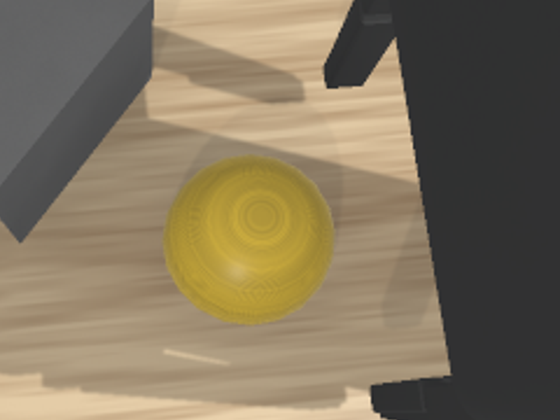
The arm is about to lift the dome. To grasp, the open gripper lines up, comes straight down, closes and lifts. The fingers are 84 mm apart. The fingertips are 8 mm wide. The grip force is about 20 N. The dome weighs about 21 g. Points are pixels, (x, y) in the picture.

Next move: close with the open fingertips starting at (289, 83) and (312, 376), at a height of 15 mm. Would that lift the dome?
No.
